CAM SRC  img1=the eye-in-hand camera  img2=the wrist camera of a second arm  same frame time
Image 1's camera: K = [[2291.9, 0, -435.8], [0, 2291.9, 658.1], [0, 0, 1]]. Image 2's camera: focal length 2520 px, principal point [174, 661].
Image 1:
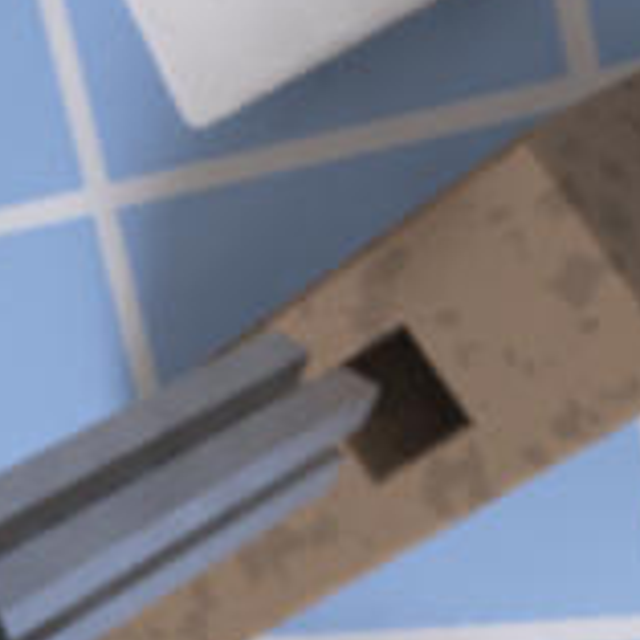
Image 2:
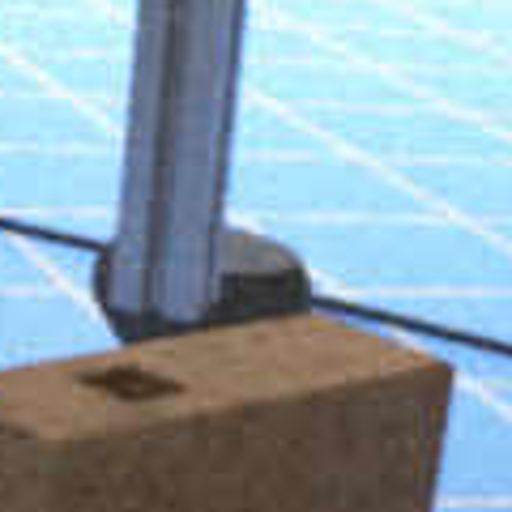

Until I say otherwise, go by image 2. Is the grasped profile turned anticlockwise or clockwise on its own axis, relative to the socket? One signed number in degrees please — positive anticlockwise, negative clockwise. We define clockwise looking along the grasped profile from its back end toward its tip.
28
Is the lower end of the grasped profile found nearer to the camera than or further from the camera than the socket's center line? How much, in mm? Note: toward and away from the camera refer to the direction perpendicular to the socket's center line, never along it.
nearer, 2.0 mm
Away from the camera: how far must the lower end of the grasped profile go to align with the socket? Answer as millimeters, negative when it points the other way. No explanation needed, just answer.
2.0
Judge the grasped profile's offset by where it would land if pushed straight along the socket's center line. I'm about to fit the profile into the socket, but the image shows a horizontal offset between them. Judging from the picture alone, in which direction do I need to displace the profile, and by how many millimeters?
Left, 2.8 mm.
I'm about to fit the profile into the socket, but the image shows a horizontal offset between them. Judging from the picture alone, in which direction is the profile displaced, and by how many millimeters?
Right, 2.8 mm.
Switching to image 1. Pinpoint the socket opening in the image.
[388, 402]
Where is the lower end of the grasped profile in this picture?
[302, 409]
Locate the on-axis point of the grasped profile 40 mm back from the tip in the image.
[49, 555]
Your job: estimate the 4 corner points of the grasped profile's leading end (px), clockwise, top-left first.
[274, 329], [380, 387], [329, 489], [228, 429]
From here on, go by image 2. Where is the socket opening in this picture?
[130, 383]
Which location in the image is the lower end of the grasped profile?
[164, 302]
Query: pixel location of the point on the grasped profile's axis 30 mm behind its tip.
[189, 40]
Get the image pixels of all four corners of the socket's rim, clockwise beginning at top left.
[68, 376], [132, 364], [192, 390], [129, 402]
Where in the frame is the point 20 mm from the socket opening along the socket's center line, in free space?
[149, 216]
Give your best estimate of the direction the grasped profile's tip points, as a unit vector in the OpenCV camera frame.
[-0.10, 0.90, 0.43]
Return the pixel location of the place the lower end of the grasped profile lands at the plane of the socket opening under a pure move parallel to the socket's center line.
[153, 391]
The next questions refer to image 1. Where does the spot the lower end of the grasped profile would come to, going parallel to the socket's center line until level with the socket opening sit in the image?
[361, 373]
